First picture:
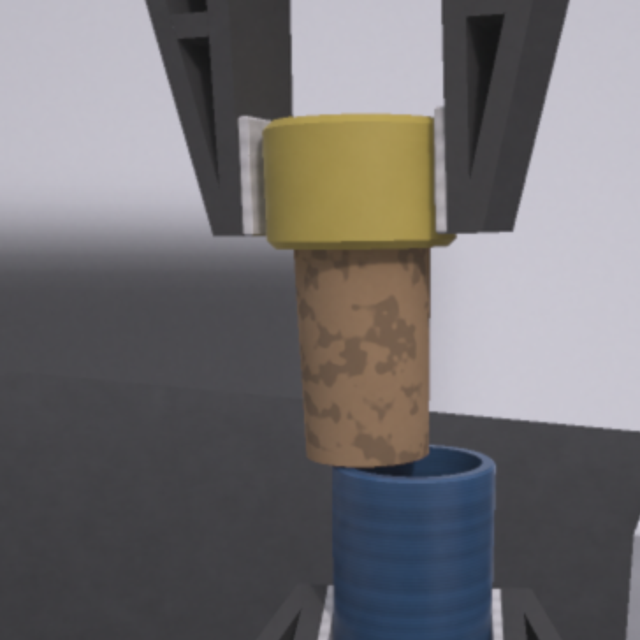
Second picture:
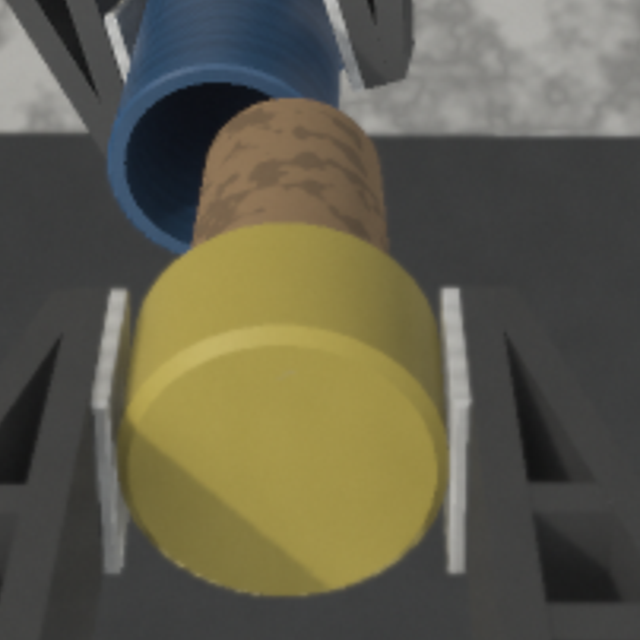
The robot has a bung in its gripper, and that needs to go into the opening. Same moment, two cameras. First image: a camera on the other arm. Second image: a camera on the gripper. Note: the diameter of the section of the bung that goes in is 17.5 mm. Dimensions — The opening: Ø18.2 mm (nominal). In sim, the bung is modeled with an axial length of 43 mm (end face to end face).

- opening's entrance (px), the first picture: (414, 460)
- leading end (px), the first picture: (368, 453)
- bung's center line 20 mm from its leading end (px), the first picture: (364, 303)
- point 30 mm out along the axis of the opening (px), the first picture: (416, 229)
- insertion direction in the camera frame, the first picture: [-0.01, 0.98, 0.18]
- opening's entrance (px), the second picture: (220, 168)
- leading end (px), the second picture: (292, 175)
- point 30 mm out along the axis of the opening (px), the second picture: (190, 359)
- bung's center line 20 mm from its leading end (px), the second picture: (288, 296)
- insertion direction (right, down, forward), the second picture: [0.04, -0.40, 0.91]
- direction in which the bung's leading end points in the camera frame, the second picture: [0.02, -0.40, 0.92]
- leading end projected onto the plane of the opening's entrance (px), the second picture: (292, 173)
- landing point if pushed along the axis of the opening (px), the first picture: (368, 455)
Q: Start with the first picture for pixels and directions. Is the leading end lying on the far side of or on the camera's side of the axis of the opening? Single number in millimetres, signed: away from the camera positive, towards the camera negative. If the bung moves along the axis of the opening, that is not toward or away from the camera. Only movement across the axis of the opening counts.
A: 2.8
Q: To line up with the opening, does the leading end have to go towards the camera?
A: yes
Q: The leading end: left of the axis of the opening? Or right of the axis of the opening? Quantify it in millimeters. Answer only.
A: 6.1 mm left
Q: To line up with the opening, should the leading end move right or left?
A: right
